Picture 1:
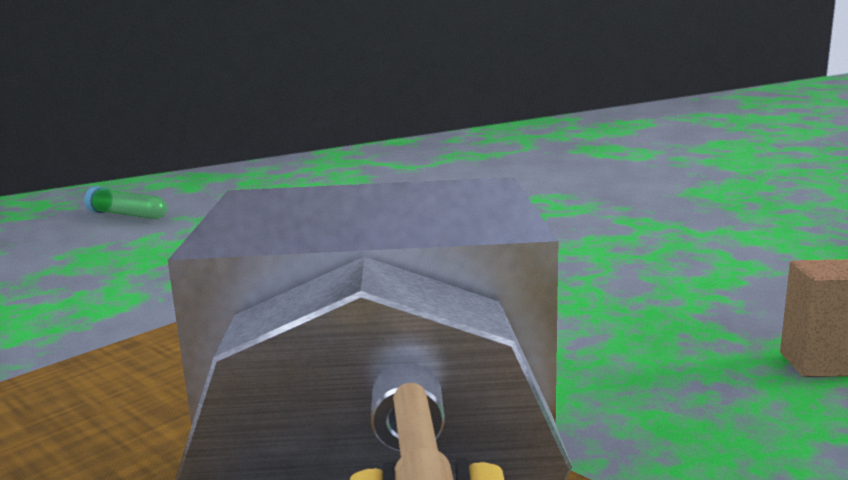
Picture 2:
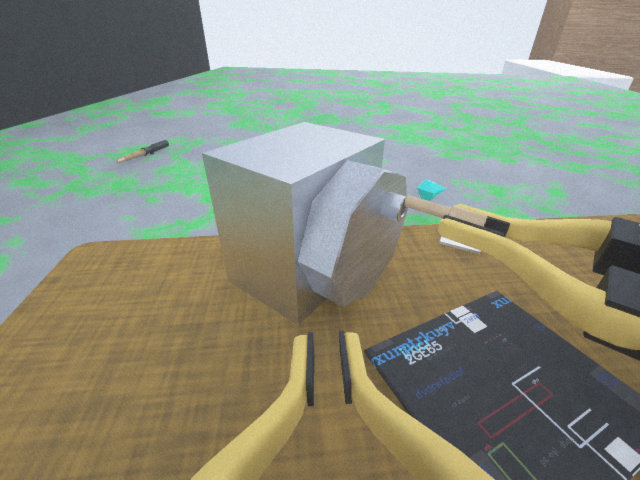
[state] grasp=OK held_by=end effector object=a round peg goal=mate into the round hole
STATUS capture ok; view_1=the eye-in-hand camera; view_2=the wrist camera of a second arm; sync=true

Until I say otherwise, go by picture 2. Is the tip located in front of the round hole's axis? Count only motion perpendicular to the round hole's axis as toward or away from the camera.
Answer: Yes

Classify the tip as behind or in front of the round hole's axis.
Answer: In front

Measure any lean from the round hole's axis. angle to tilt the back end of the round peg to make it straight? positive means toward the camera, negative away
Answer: +4°

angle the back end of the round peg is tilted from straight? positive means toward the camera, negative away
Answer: -4°

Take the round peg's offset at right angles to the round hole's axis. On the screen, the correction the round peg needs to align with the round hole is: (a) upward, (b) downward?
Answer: (b) downward

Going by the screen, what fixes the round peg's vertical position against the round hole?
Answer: Bring it lower
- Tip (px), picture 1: (409, 396)
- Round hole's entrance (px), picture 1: (407, 420)
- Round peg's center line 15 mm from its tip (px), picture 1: (420, 459)
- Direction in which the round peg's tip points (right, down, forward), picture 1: [-0.10, -0.32, 0.94]
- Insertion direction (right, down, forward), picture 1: [-0.04, -0.30, 0.95]
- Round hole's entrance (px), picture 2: (403, 209)
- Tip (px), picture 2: (406, 200)
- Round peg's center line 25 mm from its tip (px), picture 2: (471, 220)
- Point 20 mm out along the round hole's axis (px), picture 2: (453, 225)
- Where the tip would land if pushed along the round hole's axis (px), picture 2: (405, 200)
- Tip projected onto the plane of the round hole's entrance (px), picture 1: (409, 395)

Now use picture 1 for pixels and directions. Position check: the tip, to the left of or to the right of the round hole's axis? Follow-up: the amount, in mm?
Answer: Right, 0.4 mm

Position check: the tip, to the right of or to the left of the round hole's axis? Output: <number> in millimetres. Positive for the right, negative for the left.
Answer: 0.4
